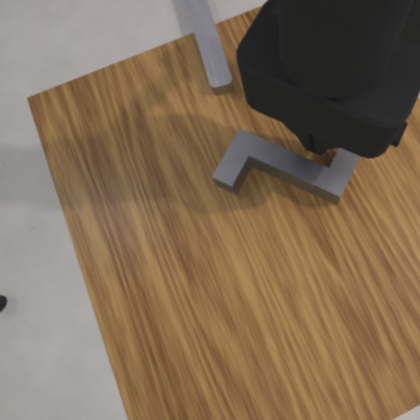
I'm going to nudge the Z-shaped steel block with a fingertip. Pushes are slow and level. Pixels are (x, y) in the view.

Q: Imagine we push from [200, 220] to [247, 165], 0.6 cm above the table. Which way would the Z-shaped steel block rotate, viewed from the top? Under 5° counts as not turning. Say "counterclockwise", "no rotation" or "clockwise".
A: clockwise
